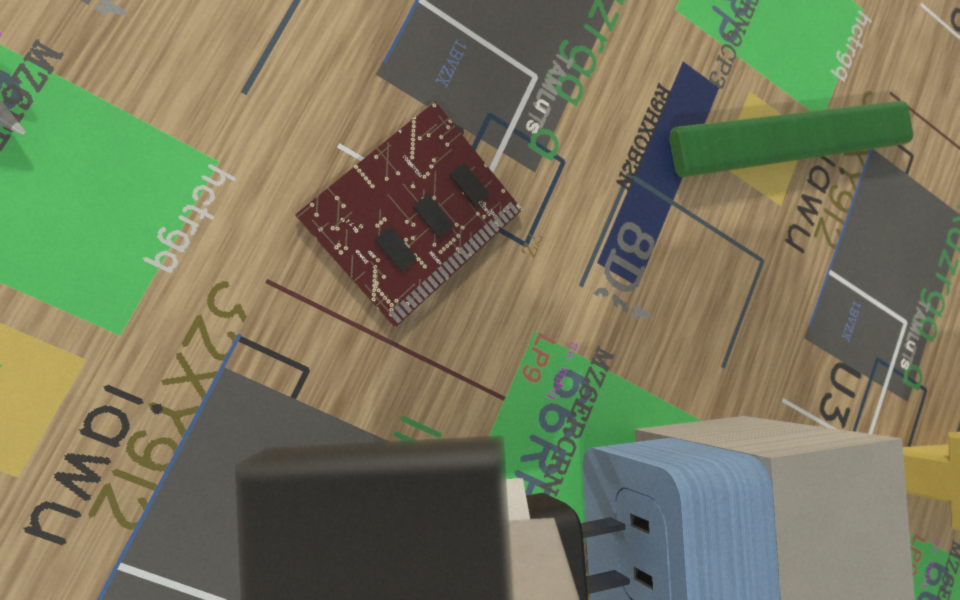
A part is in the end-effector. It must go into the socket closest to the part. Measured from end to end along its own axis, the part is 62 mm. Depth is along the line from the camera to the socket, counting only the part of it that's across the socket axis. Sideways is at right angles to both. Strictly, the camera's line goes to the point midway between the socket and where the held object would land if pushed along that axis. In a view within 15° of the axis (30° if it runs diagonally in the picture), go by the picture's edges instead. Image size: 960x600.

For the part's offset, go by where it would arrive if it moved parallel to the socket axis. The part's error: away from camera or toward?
Away from the camera.
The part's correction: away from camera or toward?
Toward the camera.
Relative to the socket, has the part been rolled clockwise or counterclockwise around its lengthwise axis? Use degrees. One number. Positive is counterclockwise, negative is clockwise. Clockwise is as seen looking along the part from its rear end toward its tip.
0
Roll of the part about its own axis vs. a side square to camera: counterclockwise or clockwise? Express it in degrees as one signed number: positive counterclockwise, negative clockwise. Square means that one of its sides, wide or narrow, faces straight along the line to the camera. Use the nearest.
-21
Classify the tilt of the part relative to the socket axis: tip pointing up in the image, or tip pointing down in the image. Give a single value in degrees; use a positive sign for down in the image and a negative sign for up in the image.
-1
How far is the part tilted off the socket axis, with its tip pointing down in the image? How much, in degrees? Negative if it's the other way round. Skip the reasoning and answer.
-1
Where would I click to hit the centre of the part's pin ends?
(621, 549)
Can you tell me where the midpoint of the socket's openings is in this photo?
(641, 550)
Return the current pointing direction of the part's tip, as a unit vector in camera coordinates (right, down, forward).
[0.93, -0.06, 0.35]
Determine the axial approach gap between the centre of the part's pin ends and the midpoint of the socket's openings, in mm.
3.5 mm
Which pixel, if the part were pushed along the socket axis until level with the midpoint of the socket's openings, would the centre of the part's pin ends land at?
(633, 547)
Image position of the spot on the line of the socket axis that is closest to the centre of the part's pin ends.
(628, 553)
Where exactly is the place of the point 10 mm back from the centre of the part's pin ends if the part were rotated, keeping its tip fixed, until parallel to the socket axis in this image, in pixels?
(584, 556)
